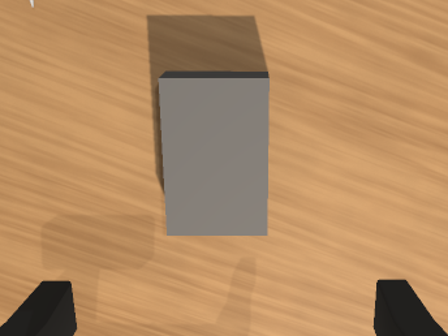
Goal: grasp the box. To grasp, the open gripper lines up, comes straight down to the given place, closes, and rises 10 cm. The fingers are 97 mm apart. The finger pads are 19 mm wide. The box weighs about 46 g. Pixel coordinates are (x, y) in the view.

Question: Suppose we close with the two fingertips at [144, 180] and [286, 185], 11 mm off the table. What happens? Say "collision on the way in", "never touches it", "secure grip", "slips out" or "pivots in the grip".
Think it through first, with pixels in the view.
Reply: Way in: clear.
The fingers overlap it by 15 mm from their tips.
Width at the pads: 67 mm
Once gripped, the pads press on it head-on.
Weight: about 46 g
Center of mass: [217, 154], 22 mm horizontally from the middle of where it's gripped
The pads can hold that.
Answer: secure grip
